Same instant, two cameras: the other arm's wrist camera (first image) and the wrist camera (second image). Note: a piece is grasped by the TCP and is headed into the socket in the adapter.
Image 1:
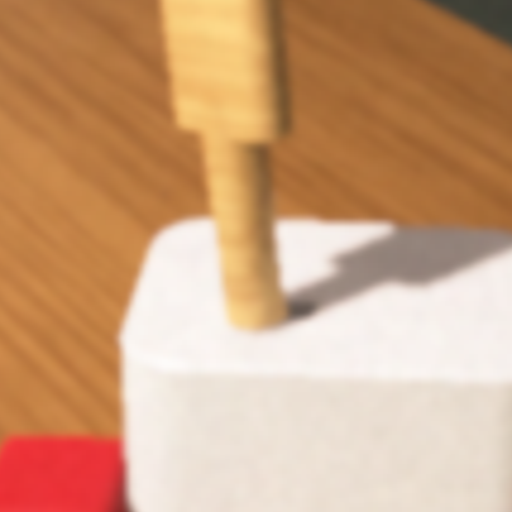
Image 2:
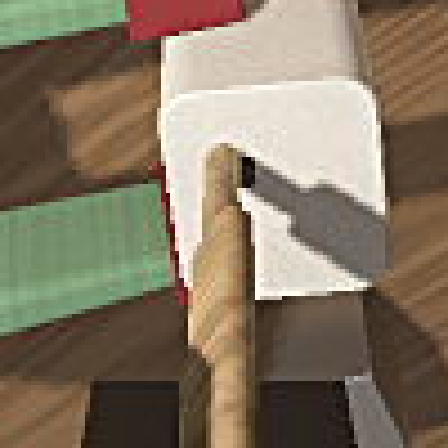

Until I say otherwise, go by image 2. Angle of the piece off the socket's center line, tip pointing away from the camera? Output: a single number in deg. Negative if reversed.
+5
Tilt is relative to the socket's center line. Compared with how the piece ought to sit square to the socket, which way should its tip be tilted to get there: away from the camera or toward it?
Toward it
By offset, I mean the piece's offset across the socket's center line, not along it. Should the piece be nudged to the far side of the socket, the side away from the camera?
Yes
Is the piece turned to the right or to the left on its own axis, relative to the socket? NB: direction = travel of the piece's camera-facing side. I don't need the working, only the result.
Right
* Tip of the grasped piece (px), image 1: (255, 317)
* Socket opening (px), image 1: (289, 309)
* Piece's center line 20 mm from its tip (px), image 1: (226, 50)
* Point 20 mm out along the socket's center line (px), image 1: (291, 45)
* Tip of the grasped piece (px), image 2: (223, 160)
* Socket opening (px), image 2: (244, 172)
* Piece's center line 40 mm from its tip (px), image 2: (220, 431)
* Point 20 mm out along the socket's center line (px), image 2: (250, 303)
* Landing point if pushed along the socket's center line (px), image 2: (222, 158)
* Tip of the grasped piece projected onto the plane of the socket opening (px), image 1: (255, 321)
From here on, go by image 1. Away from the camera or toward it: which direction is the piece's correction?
Away from the camera.
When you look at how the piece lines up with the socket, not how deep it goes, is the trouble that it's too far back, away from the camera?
No
